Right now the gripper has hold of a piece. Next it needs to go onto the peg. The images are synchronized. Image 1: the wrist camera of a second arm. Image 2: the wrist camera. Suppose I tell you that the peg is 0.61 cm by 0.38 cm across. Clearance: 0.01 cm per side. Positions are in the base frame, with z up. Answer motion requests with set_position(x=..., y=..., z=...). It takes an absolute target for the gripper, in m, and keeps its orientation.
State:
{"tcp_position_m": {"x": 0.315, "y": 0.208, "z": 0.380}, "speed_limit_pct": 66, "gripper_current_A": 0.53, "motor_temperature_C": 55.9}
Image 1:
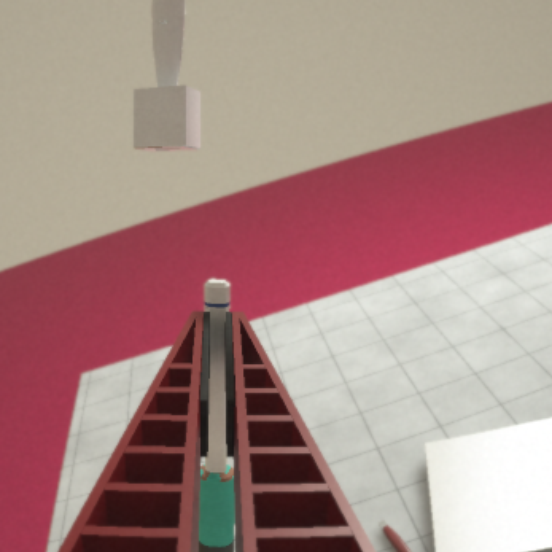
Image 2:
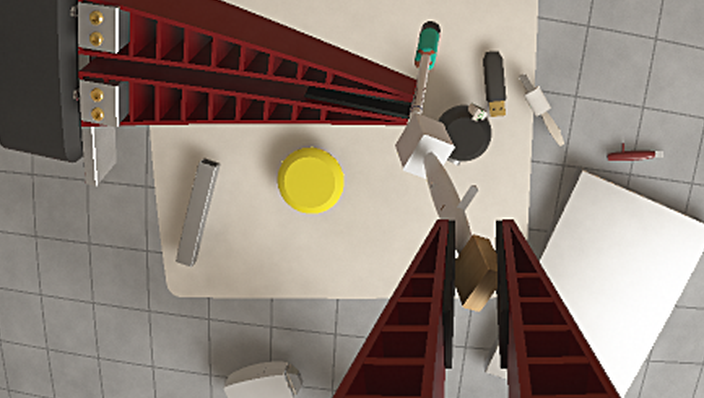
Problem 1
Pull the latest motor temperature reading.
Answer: 55.9 C
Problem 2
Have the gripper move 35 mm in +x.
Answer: set_position(x=0.350, y=0.208, z=0.380)
